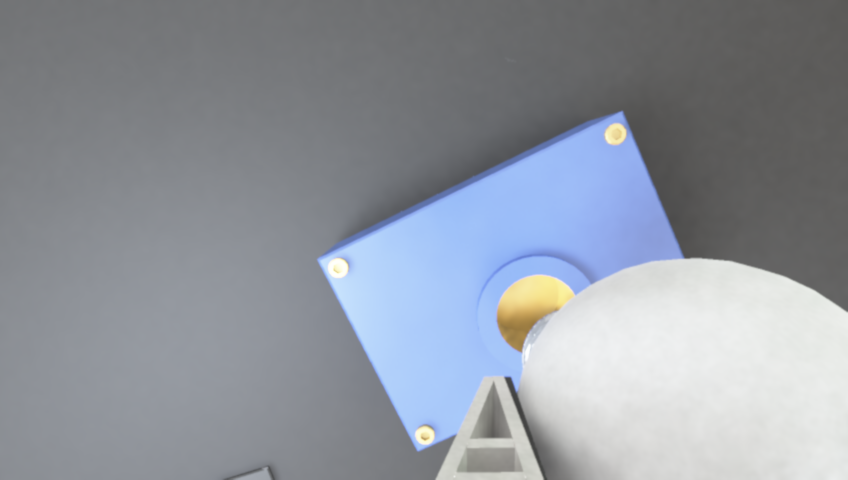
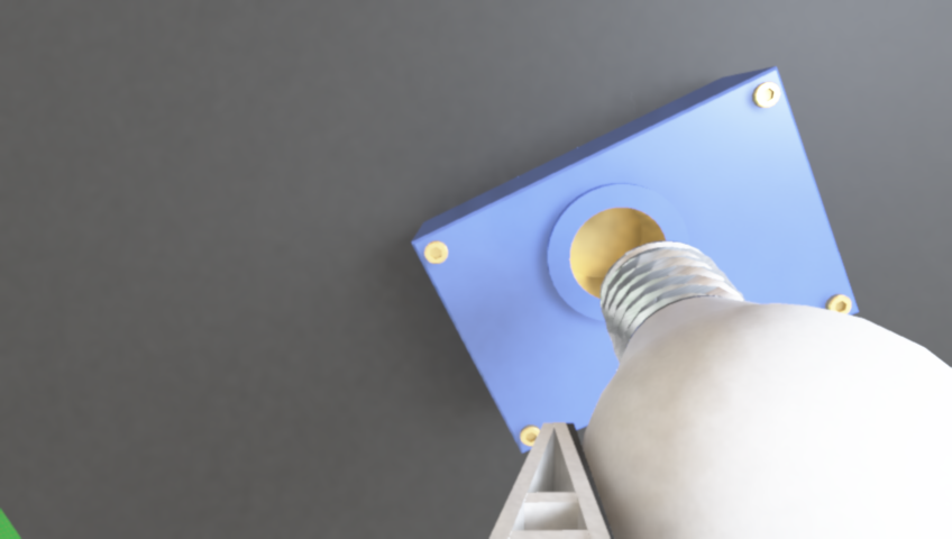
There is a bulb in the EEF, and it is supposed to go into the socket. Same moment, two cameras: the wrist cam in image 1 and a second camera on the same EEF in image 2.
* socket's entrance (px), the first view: (538, 315)
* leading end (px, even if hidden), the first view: (570, 357)
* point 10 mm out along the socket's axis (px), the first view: (545, 325)
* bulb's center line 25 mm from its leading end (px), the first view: (608, 381)
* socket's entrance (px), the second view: (618, 255)
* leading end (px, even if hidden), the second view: (657, 292)
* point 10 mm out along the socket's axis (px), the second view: (627, 263)
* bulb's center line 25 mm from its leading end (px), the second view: (695, 358)
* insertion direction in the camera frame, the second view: [0.01, -0.25, 0.97]
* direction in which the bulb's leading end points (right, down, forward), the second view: [0.03, -0.43, 0.90]
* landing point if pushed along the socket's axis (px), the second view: (618, 255)
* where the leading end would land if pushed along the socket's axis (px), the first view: (538, 315)
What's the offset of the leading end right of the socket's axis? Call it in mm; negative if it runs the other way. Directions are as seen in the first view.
0.1
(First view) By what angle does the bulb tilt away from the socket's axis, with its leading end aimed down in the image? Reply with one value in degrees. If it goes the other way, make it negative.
10.7
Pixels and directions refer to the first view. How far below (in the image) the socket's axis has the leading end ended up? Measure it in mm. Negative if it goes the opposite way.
0.0
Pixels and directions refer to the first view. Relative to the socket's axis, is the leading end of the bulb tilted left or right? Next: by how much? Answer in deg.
0.9° left
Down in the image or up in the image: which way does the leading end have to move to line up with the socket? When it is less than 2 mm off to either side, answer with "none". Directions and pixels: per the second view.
none
